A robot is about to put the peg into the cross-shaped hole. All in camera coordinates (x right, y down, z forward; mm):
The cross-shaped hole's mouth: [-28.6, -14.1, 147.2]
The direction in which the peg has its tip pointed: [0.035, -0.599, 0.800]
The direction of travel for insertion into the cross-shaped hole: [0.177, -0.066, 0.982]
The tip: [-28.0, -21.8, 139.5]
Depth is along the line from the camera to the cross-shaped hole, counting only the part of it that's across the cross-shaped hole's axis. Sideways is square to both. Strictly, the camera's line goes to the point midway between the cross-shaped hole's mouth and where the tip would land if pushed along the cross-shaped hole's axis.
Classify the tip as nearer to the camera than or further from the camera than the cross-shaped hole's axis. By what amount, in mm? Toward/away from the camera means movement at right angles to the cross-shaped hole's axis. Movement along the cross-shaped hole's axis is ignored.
0.5 mm nearer
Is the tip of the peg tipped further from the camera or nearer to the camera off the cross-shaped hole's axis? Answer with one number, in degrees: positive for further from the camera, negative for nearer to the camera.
+13.2
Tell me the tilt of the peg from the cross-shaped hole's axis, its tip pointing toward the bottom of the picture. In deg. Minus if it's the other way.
-31.4
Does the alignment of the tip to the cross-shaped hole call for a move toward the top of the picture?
no
